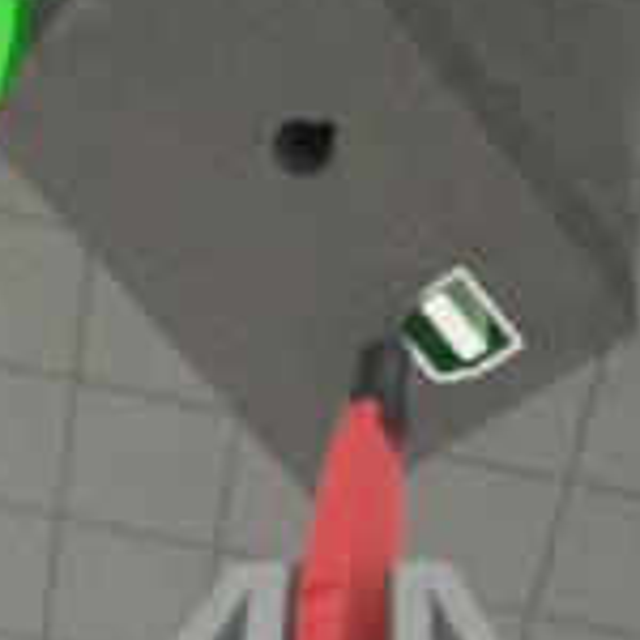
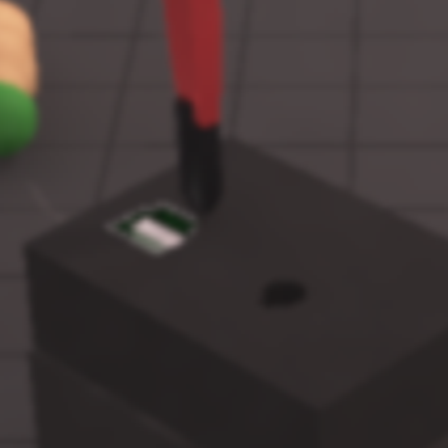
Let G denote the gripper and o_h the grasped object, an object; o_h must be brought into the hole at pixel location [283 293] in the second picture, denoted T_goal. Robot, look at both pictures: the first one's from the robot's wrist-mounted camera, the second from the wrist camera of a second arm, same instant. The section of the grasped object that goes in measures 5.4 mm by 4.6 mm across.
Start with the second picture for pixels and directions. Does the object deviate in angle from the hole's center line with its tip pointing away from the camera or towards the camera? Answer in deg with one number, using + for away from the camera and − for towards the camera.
-2.1
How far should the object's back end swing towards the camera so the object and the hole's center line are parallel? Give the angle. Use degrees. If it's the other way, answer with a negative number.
2.1
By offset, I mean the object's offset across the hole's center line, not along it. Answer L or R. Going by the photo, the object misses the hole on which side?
L
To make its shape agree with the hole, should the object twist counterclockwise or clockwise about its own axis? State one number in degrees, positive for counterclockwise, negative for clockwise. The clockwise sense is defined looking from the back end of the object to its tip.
13.7
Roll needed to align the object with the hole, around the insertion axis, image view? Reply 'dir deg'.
ccw 13.7
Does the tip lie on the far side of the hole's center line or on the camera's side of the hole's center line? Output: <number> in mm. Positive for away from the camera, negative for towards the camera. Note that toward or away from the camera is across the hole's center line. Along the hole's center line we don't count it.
17.3
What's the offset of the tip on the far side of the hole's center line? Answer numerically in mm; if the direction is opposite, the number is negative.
17.3
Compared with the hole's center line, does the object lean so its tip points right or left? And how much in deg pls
right, 1.1 degrees
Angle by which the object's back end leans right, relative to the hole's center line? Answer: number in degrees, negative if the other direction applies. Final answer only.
-1.1
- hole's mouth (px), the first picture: (303, 148)
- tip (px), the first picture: (383, 348)
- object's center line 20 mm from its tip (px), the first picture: (364, 479)
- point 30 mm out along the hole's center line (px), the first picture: (246, 311)
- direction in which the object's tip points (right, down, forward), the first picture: [0.07, -0.48, 0.87]
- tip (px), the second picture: (206, 209)
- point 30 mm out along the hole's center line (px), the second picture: (276, 57)
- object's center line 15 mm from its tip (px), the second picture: (198, 97)
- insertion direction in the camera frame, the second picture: [0.05, 0.87, 0.48]
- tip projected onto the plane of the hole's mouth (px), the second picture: (206, 215)
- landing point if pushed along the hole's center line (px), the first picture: (384, 343)
